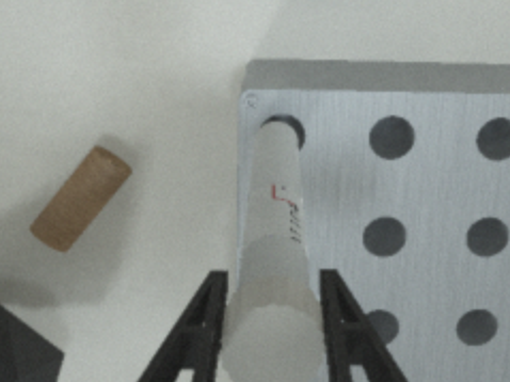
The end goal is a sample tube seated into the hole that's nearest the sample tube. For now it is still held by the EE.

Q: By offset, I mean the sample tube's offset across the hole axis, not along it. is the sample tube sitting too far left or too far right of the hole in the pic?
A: too far left

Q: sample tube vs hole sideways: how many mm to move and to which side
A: 2 mm, right
